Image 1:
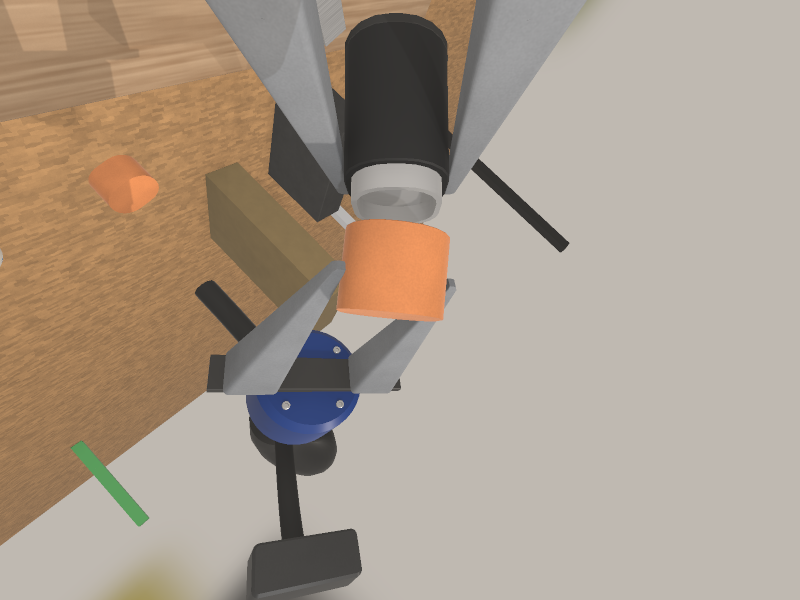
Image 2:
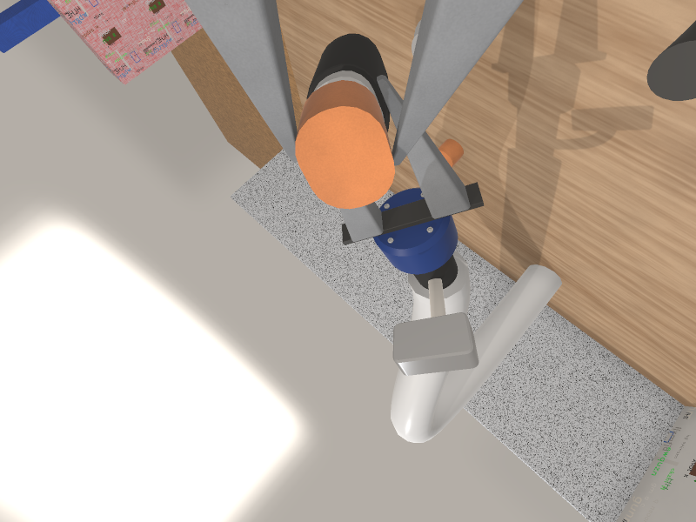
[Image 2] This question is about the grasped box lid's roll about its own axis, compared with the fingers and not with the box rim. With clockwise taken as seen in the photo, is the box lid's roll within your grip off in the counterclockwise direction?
Yes
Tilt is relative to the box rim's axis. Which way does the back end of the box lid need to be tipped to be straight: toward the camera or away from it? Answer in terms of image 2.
The back end needs to be tipped away from the camera.
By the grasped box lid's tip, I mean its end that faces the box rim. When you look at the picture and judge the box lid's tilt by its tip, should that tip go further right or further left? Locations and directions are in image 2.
The tip should go further right.
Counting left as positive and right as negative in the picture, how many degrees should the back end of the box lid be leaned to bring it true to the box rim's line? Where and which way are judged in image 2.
4.7°
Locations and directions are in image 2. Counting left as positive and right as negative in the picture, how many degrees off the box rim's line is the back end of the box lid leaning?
-4.7°
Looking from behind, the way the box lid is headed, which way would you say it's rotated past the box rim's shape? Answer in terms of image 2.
Clockwise.
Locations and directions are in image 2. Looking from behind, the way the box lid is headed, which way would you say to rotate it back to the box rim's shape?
Counterclockwise.
